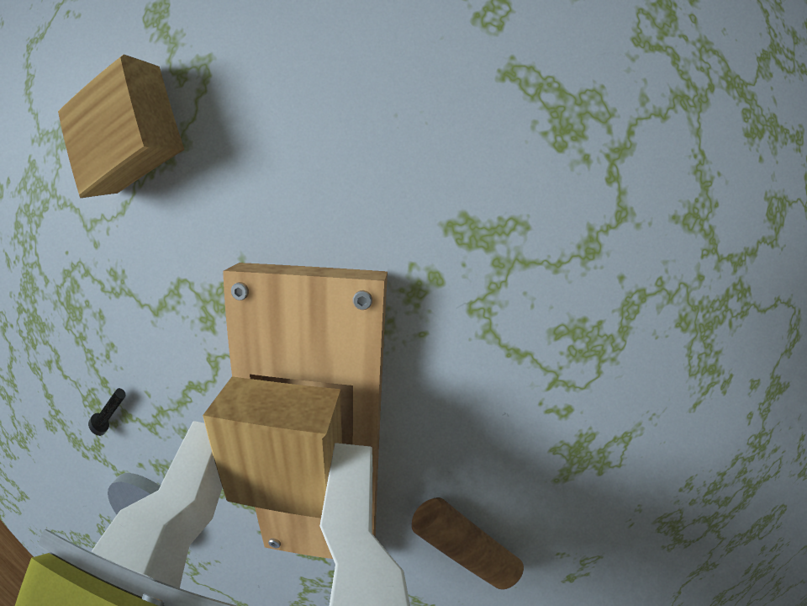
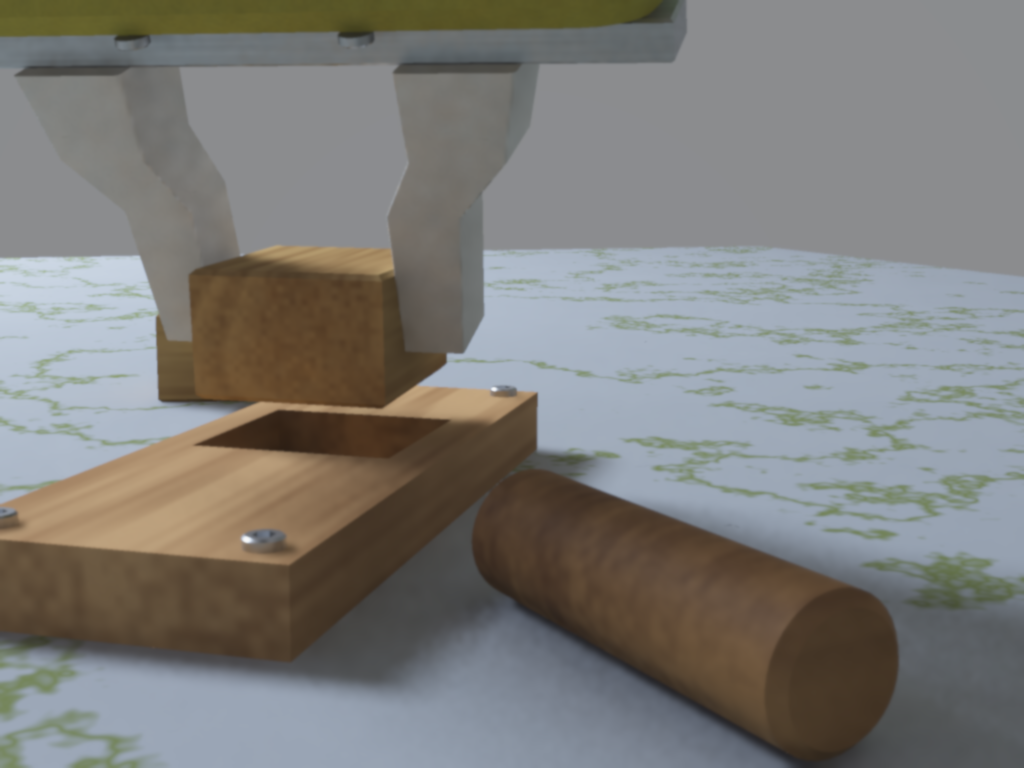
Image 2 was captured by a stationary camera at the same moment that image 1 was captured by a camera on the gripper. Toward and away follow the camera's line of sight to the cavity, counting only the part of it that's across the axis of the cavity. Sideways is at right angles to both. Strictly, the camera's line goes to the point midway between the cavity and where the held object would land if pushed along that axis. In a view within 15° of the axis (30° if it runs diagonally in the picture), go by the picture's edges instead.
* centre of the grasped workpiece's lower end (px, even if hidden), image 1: (289, 426)
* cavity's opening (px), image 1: (302, 424)
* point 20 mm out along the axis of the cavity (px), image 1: (284, 464)
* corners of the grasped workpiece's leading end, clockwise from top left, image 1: (236, 377), (338, 389), (340, 468), (250, 455)
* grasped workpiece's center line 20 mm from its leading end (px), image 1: (269, 472)
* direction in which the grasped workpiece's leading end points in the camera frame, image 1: [0.04, -0.36, 0.93]
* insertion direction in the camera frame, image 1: [0.04, -0.30, 0.95]
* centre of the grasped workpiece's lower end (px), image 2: (327, 382)
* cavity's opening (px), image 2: (328, 431)
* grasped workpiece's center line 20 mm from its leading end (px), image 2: (323, 264)
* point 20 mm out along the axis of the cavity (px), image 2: (327, 311)
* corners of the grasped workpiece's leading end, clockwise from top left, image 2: (203, 398), (281, 360), (441, 368), (382, 409)
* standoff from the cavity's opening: 7 mm
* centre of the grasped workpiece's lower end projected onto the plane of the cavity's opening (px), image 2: (328, 426)
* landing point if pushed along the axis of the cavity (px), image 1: (296, 413)
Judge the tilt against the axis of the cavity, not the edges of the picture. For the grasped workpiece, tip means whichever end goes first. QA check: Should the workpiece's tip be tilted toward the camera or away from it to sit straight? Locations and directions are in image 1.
The tip should be tilted 3.2° away from the camera.
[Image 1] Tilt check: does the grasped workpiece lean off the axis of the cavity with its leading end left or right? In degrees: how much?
left, 1.5°
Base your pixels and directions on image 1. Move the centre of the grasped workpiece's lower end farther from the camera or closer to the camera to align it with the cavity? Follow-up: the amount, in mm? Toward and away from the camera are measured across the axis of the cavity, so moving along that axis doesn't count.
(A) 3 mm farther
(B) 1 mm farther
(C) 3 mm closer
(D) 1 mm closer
A
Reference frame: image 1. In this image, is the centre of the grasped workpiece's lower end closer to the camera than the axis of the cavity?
yes
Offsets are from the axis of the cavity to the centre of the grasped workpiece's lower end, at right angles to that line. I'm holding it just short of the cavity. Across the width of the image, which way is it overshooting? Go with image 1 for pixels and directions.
To the left.
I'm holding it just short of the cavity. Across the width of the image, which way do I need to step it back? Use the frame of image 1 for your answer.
To the right.
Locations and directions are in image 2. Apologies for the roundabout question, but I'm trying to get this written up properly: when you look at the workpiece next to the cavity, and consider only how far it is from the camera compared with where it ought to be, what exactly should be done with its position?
Move it closer to the camera
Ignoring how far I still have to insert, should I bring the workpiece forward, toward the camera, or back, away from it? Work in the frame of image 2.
I should bring it forward.
